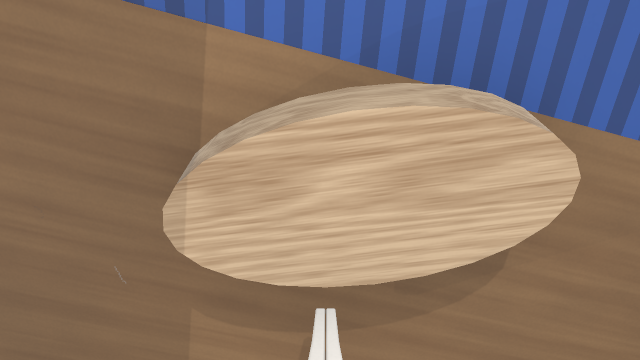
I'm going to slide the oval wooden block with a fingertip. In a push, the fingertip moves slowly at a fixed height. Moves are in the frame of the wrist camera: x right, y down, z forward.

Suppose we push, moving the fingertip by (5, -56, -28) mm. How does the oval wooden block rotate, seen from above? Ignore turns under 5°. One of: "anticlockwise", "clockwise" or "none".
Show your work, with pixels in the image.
The push goes from (325, 329) to (347, 125).
In the image, it goes mostly up.
The center of mass is at (362, 187). Projected to the push's height, it's at (363, 193).
The push's line passes left of the center of mass.
Pushing up, left of the center of mass, turns it clockwise.
Answer: clockwise
